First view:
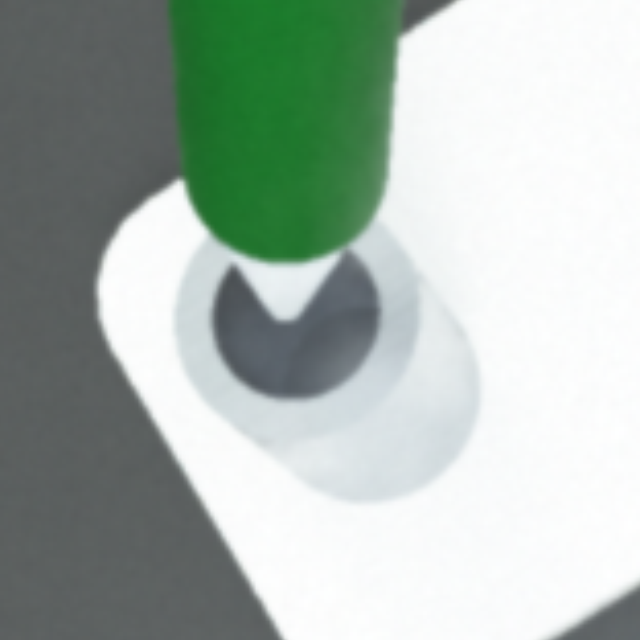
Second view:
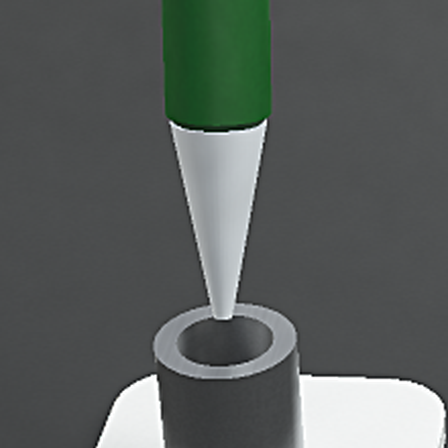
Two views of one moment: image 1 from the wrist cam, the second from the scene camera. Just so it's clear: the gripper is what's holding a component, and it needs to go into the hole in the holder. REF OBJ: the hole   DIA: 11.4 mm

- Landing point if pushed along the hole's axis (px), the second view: (225, 340)
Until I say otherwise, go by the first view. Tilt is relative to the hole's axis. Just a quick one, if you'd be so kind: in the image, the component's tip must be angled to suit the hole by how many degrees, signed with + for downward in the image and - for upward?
-6.5°
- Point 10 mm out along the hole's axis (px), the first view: (263, 282)
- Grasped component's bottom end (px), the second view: (223, 316)
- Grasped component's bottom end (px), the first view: (285, 304)
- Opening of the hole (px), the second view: (225, 340)
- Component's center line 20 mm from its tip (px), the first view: (285, 193)
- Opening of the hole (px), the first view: (295, 315)
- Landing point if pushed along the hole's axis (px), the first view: (295, 315)
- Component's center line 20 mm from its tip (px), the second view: (219, 150)
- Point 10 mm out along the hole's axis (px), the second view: (218, 267)
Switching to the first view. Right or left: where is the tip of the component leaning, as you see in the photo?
left
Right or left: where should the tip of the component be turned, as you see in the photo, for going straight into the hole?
right
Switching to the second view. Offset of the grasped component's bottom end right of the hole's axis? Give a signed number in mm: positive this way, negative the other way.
0.0
